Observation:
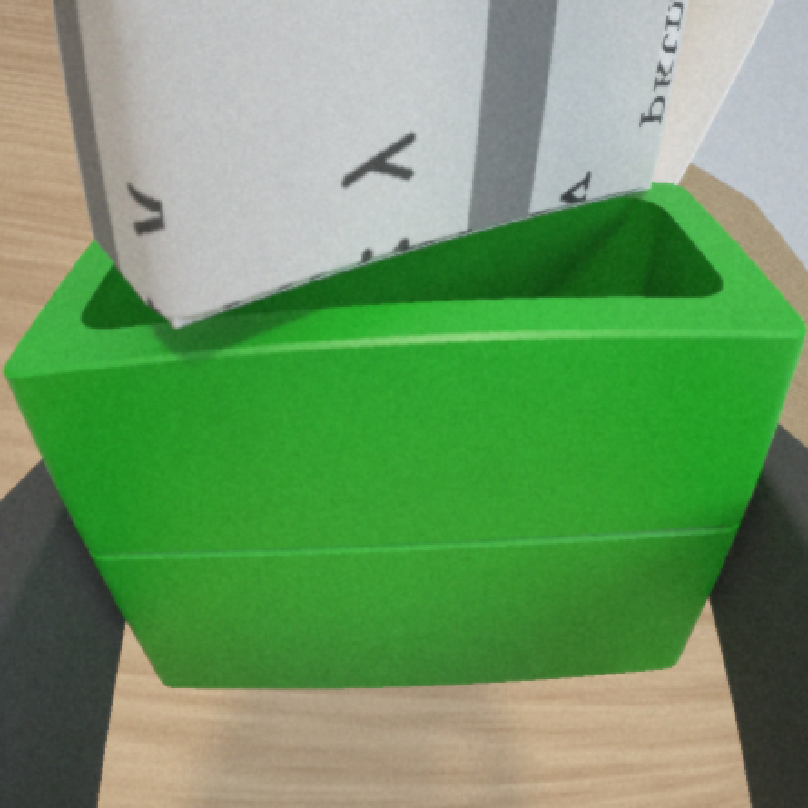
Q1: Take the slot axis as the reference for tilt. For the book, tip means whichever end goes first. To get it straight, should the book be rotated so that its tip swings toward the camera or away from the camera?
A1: Toward the camera
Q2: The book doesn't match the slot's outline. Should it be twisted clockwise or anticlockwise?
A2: clockwise
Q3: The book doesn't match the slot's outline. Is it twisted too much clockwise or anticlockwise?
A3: anticlockwise
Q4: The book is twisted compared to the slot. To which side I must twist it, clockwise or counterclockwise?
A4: Clockwise
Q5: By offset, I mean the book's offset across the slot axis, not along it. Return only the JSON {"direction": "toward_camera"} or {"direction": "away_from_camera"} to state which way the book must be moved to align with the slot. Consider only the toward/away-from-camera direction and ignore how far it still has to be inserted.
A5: {"direction": "toward_camera"}
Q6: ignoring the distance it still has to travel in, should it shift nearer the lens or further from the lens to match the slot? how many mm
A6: nearer the lens, 3.7 mm
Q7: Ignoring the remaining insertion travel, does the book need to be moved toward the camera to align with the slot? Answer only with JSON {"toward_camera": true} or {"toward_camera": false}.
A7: {"toward_camera": true}
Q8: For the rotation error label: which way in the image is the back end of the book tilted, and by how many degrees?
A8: Right, 6°
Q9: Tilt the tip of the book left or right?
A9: Right
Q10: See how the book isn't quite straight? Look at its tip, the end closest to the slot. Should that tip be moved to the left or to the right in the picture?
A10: Right
